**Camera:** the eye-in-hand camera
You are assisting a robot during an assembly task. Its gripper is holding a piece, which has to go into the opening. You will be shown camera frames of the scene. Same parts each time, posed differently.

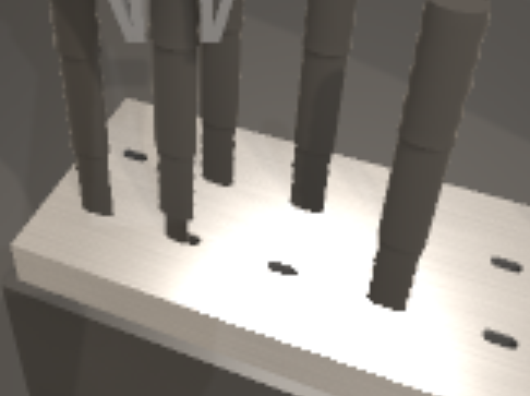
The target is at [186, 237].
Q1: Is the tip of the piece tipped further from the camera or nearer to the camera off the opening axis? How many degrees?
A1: 0 deg

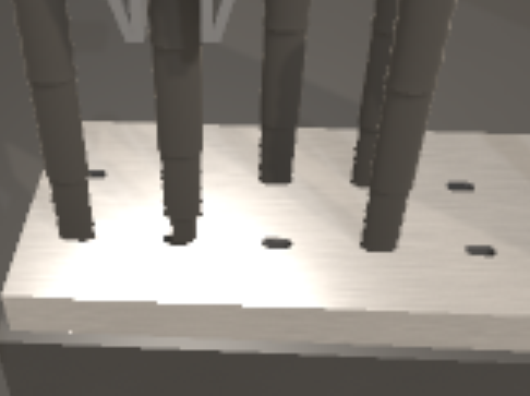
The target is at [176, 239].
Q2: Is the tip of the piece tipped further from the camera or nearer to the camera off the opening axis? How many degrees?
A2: 0 deg

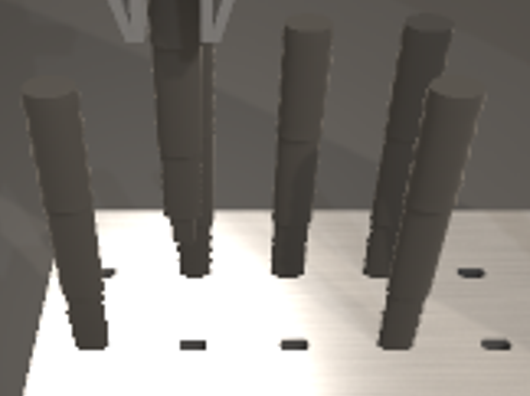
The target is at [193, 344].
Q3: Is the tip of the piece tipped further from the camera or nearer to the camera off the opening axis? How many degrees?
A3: 0 deg

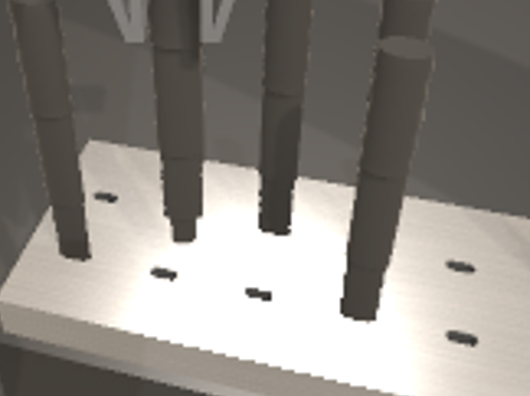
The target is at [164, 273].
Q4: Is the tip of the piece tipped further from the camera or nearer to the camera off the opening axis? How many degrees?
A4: 0 deg
